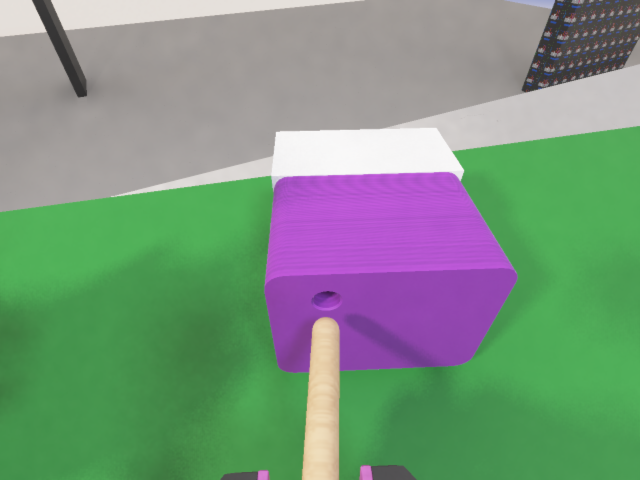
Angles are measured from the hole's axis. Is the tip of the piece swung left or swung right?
It's swung right.
